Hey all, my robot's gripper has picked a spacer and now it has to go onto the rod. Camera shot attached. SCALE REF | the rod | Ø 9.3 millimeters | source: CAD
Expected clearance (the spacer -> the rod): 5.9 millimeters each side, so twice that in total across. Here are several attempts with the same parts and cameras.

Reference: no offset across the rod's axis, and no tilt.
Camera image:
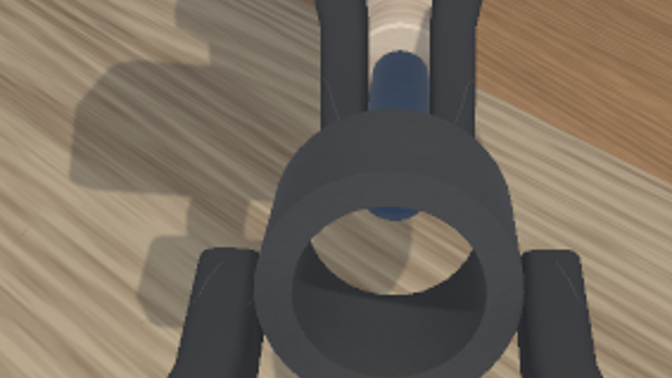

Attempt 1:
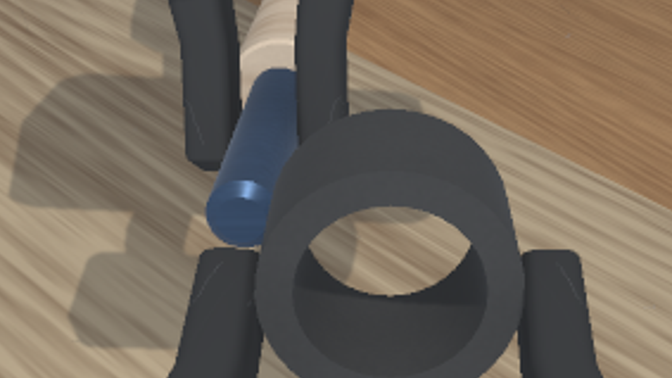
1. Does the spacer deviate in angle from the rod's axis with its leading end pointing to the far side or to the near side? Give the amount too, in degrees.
0 degrees

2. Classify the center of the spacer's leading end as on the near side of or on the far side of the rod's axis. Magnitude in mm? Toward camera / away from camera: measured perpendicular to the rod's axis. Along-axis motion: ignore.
Near side, 4 mm

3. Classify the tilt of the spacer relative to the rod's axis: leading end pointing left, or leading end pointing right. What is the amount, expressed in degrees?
Left, 2 degrees

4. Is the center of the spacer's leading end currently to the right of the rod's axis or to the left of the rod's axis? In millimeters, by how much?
Right, 18 mm
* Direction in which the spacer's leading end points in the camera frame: [-0.04, -0.39, 0.92]

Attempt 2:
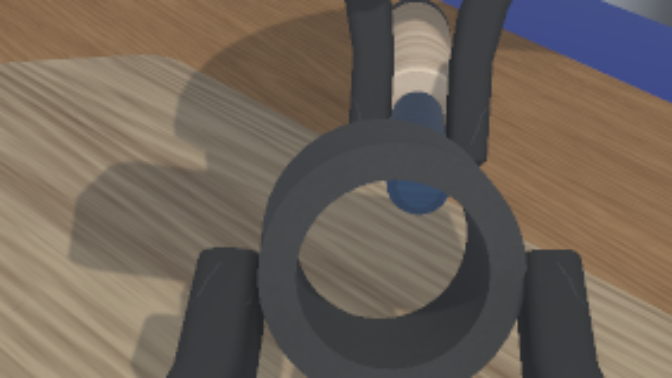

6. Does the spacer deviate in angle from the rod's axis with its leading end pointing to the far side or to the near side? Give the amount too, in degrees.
Far side, 5 degrees

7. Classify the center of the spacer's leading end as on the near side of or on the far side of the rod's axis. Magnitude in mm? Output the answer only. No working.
0 mm

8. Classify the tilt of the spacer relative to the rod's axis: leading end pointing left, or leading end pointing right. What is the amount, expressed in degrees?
Left, 5 degrees

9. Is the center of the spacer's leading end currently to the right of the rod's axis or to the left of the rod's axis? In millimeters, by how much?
Left, 5 mm
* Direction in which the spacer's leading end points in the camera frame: [-0.12, -0.17, 0.98]

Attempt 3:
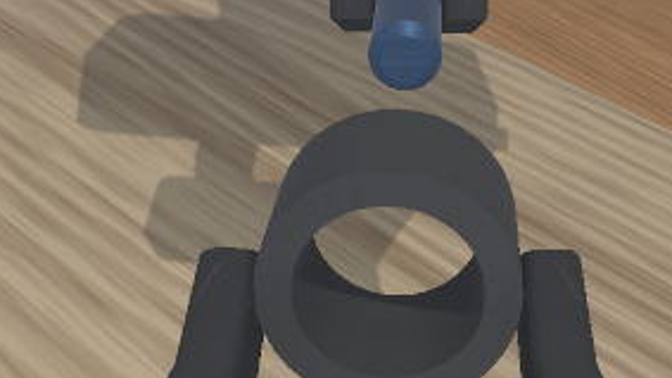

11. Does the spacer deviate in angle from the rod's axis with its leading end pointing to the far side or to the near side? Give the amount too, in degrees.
0 degrees

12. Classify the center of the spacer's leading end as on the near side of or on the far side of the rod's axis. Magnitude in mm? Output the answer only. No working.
Far side, 17 mm

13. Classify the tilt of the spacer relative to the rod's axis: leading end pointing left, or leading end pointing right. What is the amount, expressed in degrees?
Right, 1 degree
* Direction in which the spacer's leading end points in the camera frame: [0.02, -0.39, 0.92]

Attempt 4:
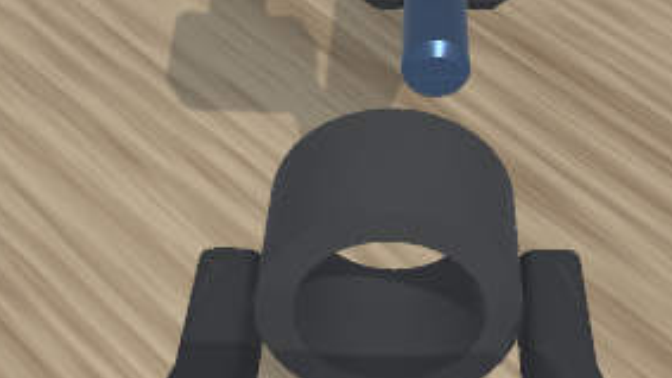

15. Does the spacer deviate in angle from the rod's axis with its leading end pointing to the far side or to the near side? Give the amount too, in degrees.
0 degrees

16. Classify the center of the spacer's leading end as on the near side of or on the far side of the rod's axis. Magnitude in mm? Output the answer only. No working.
Far side, 3 mm

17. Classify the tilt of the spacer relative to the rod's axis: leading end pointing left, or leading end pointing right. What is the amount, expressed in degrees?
0 degrees

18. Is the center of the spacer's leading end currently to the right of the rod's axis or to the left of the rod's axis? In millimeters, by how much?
Left, 5 mm
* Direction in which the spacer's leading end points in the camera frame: [-0.01, -0.61, 0.79]
